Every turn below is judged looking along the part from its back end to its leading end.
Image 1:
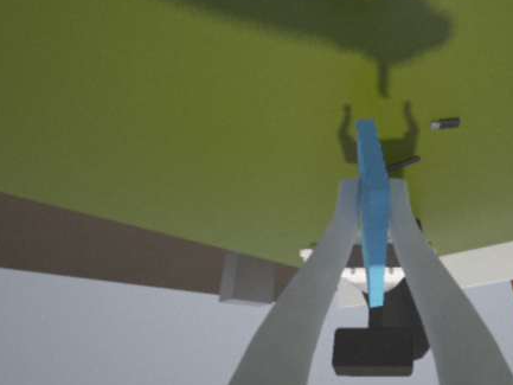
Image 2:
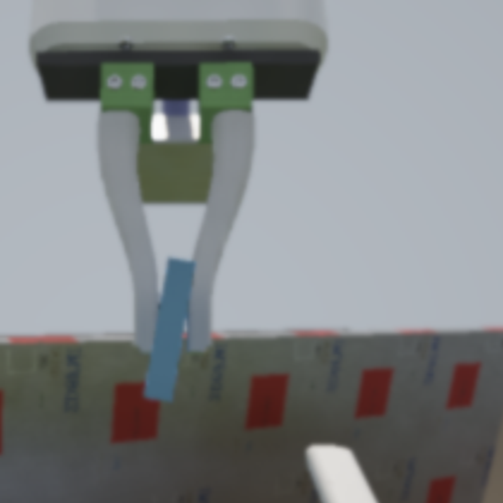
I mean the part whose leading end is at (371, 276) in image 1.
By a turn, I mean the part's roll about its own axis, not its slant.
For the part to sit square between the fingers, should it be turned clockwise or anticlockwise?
clockwise
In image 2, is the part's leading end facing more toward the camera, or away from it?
toward
